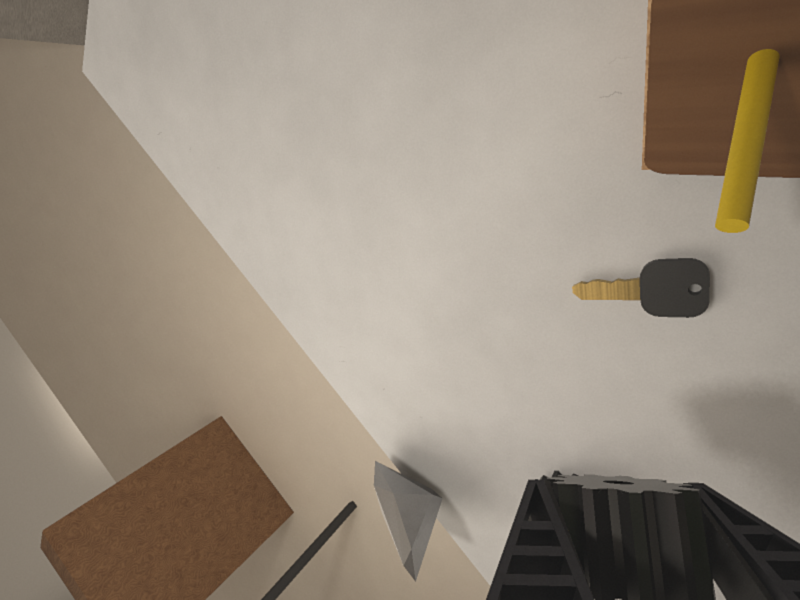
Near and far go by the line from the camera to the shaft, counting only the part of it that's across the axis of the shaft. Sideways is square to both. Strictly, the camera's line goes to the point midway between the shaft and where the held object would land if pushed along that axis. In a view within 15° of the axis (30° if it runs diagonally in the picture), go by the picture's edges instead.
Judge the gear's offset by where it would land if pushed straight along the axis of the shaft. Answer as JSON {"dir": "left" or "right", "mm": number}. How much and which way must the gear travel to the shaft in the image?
{"dir": "right", "mm": 11}
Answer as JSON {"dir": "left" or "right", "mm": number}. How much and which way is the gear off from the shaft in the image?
{"dir": "left", "mm": 11}
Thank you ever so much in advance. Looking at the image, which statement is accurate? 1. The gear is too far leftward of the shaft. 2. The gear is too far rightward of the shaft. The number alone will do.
1
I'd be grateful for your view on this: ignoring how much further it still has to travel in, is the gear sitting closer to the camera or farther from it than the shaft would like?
farther
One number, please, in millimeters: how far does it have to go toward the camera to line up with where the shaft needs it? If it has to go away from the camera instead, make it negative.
+25 mm
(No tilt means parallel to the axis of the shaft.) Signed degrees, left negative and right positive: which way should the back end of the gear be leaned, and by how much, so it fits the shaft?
-17°
